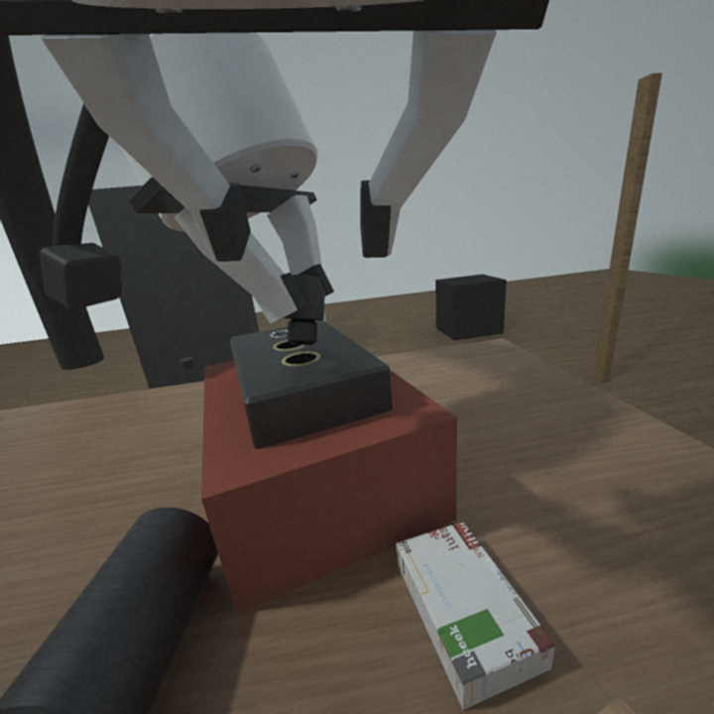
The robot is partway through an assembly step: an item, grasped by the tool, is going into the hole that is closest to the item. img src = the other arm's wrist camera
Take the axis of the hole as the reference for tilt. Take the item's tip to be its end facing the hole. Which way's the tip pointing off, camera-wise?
Toward the camera.

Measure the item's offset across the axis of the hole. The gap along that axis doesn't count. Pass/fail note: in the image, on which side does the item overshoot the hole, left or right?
Right

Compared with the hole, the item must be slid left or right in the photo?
Left

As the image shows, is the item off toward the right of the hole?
Yes

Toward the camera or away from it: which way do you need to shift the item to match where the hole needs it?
Toward

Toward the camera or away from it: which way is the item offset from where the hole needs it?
Away

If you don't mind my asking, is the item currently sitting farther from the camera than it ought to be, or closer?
farther

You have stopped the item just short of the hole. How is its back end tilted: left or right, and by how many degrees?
Right, 11°

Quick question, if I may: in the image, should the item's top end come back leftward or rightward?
It should come back 11° leftward.
